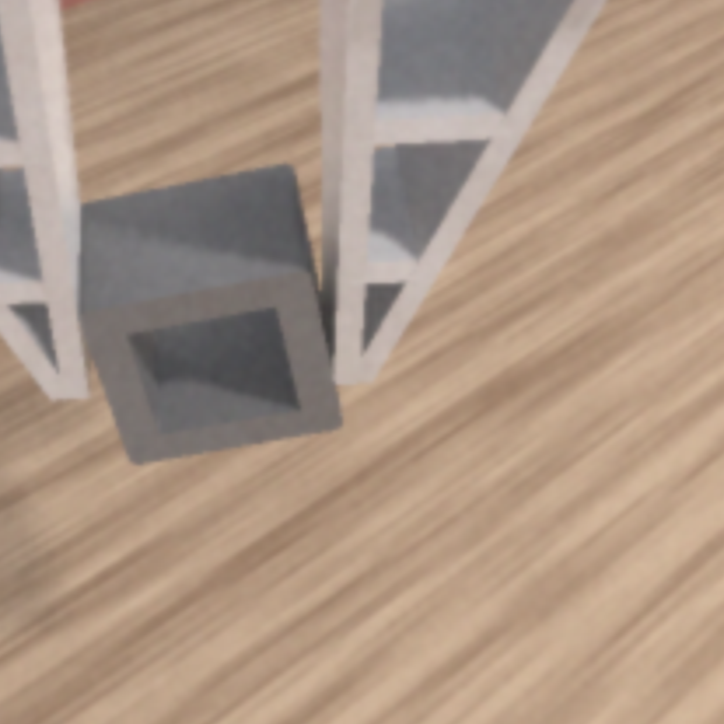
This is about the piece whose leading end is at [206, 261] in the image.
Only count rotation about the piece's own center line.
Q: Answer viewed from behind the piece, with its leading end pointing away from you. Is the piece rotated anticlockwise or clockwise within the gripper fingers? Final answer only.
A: anticlockwise
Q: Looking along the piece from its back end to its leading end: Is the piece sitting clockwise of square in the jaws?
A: no
